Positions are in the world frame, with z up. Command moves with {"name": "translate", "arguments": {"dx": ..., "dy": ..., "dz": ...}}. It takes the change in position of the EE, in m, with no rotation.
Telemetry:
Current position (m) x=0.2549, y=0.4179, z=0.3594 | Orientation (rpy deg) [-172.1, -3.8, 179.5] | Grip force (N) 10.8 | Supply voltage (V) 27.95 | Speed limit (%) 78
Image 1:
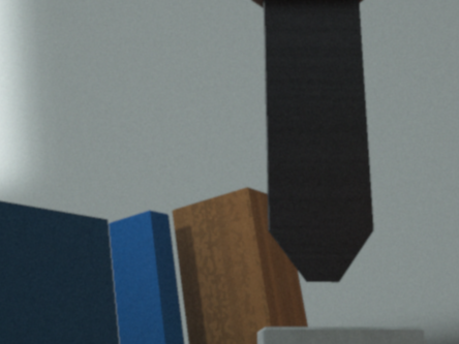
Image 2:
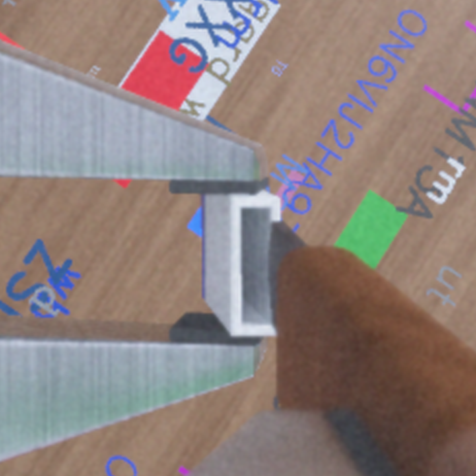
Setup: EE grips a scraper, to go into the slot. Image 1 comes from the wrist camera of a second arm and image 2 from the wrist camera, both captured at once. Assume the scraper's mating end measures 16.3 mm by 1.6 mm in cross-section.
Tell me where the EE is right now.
x=0.2549, y=0.4179, z=0.3594

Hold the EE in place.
{"name": "translate", "arguments": {"dx": 0.0000, "dy": 0.0000, "dz": 0.0000}}
